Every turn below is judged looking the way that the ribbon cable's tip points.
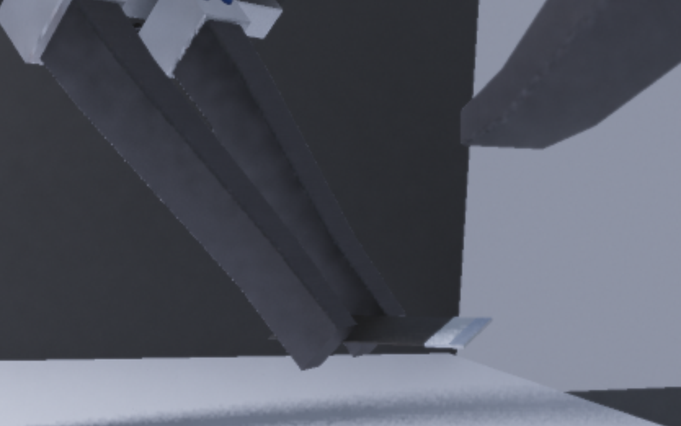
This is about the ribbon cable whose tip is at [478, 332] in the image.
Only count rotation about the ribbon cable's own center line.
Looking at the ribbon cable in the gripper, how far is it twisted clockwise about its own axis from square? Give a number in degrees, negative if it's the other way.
19

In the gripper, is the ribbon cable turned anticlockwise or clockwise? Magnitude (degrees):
clockwise, 19°
